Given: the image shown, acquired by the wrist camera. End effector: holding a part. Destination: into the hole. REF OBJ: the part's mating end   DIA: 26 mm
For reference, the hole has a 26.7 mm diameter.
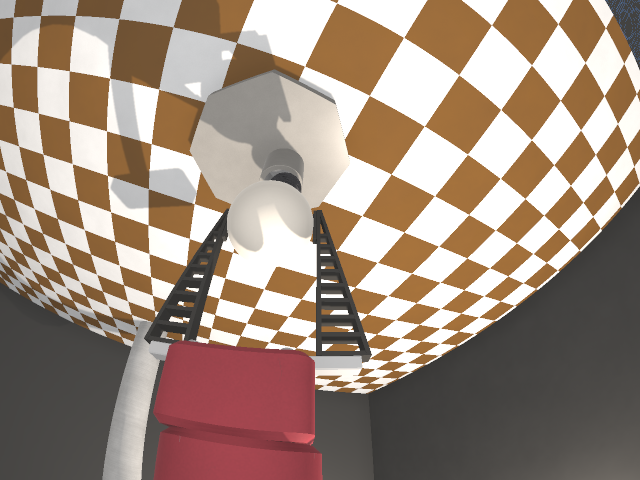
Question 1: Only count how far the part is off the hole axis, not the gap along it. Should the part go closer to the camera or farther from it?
Farther

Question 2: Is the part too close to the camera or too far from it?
Too close

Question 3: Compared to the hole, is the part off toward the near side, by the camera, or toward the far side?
Toward the near side, 1.9 mm.

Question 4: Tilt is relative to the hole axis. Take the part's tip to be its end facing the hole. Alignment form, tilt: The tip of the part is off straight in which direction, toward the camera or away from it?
The tip is off straight by 10° away from the camera.

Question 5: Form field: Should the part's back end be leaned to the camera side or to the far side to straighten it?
The back end should be leaned 10° to the far side.

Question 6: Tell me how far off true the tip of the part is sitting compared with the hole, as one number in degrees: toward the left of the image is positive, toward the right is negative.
-6°

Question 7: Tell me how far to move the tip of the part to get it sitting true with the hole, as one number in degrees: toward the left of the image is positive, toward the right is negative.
6°

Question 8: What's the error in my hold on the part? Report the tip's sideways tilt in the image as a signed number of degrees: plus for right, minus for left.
6°

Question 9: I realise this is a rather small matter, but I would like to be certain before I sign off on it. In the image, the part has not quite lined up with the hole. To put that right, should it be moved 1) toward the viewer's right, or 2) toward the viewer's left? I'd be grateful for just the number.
2

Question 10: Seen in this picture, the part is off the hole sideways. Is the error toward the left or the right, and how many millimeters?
Toward the right, 4.1 mm
